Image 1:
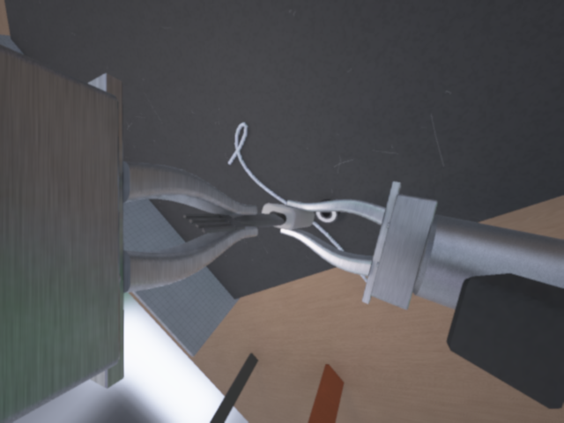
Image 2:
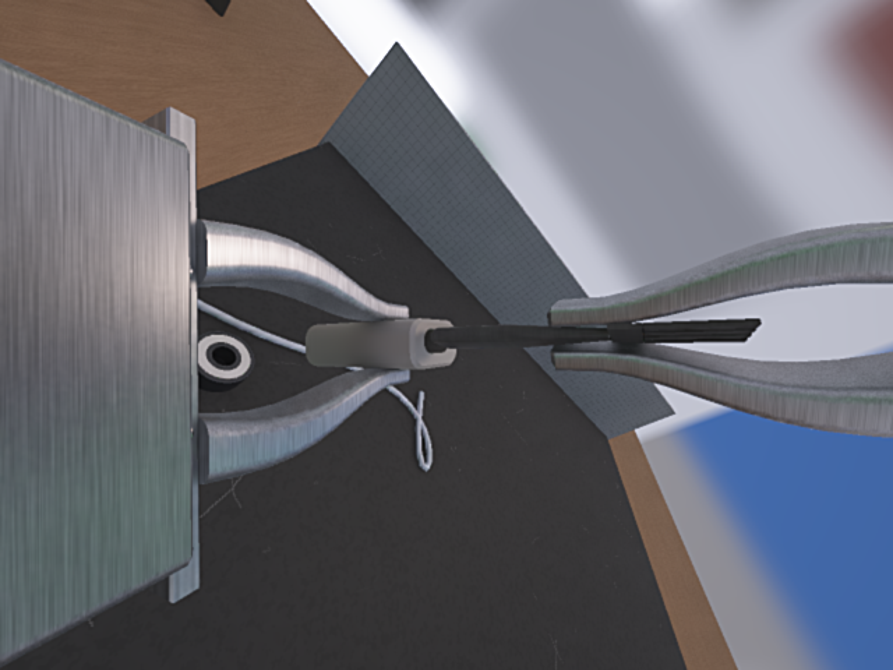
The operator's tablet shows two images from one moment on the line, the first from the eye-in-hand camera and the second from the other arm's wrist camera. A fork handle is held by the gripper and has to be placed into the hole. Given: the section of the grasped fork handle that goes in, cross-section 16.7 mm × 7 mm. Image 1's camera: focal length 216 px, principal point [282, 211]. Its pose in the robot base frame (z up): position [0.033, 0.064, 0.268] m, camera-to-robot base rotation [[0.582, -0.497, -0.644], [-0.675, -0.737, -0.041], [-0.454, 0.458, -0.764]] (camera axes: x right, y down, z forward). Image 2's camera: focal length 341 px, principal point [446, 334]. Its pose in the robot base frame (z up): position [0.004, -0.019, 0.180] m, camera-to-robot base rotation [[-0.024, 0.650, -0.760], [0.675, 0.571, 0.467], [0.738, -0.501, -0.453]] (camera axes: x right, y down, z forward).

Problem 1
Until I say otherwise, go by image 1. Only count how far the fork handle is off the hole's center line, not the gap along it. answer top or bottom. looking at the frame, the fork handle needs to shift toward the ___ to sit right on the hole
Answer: top

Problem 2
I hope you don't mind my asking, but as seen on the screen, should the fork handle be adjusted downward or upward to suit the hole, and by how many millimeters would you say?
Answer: Upward, 1.7 mm

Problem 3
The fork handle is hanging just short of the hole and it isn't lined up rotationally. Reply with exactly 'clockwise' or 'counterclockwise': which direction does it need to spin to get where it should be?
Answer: counterclockwise

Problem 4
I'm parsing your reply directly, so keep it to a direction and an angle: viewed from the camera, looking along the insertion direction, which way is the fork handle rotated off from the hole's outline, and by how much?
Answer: clockwise 15.6°

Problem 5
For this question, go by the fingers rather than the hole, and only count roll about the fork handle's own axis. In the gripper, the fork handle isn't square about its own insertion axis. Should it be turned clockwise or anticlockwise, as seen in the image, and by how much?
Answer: anticlockwise, 31.0°

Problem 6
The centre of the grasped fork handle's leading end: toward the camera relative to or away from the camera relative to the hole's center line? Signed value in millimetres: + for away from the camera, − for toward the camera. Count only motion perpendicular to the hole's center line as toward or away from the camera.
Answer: -2.2
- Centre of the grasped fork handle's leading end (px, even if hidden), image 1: [278, 219]
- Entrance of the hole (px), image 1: [277, 217]
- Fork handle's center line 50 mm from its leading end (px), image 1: [252, 220]
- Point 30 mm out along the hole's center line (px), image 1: [262, 218]
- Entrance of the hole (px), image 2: [436, 340]
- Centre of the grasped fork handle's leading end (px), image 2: [436, 338]
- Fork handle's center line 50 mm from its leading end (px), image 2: [546, 335]
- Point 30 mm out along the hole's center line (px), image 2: [496, 339]
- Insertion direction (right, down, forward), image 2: [-0.86, 0.03, 0.51]
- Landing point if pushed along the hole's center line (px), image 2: [433, 338]
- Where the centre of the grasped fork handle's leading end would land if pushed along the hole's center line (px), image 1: [279, 219]
